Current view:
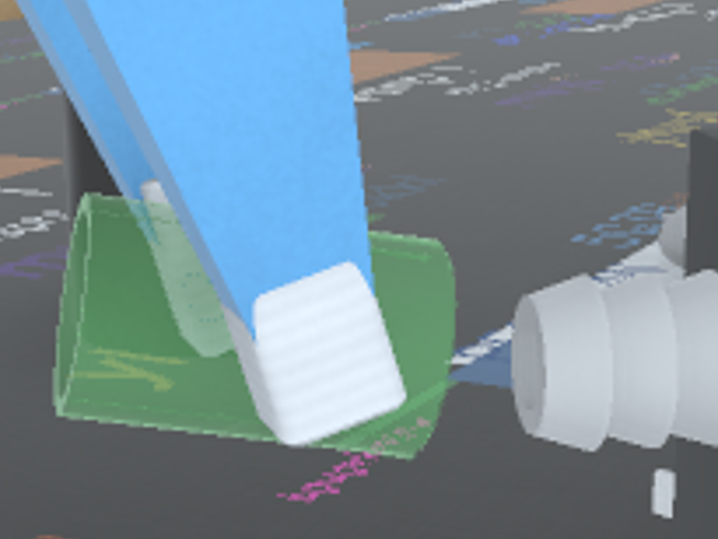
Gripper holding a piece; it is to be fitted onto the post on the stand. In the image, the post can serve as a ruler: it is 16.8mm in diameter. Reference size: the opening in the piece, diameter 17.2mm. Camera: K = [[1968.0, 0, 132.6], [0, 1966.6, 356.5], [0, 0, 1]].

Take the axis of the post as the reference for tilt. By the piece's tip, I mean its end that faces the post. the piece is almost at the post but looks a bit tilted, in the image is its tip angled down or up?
its tip is angled down.

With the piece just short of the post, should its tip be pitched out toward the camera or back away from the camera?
Out toward the camera

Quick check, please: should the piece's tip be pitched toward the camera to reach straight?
Yes

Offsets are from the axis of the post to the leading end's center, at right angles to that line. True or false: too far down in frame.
False

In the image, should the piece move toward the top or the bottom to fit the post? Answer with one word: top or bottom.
bottom

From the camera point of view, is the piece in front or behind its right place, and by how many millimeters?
In front, 4.8 mm
